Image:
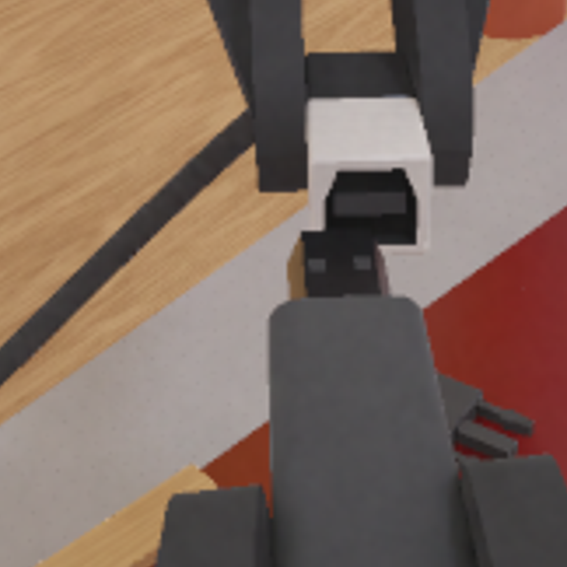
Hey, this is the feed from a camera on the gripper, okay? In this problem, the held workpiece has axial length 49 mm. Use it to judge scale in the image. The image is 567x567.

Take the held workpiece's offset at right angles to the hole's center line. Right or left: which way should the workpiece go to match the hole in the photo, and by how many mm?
Right, 3.6 mm
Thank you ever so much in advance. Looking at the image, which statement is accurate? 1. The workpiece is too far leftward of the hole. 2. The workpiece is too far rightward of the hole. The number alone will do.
1
